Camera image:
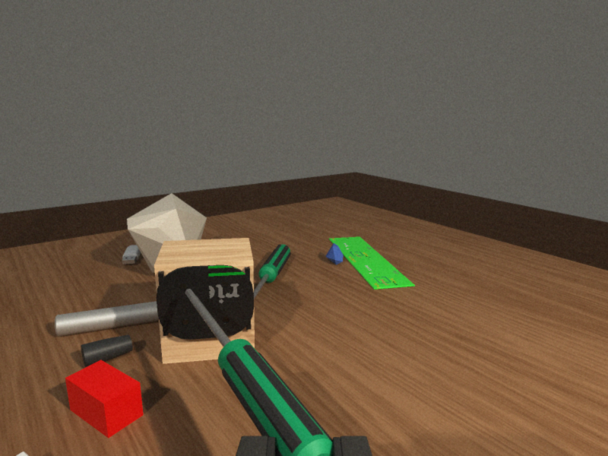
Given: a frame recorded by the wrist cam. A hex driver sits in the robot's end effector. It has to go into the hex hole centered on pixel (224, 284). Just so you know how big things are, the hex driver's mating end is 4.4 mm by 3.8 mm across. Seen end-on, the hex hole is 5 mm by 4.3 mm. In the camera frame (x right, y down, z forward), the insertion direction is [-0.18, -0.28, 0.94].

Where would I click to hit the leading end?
(188, 291)
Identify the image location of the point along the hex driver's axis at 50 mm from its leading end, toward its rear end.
(218, 333)
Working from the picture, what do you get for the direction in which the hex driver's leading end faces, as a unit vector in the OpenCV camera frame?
[-0.51, -0.28, 0.81]
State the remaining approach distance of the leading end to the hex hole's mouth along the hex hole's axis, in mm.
14 mm
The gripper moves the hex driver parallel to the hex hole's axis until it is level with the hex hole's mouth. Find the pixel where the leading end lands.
(190, 282)
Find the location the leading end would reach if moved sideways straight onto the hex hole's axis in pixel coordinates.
(224, 294)
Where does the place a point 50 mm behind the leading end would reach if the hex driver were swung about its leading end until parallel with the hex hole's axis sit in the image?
(180, 336)
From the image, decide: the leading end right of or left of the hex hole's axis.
Left
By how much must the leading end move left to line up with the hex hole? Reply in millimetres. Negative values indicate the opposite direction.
-21
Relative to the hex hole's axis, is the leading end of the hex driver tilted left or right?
Left
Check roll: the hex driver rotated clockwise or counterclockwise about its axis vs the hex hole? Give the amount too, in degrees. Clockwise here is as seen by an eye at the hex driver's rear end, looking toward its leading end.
Unclear from this view: probably between 3° clockwise and 33° counterclockwise. A closer look or another angle would help.
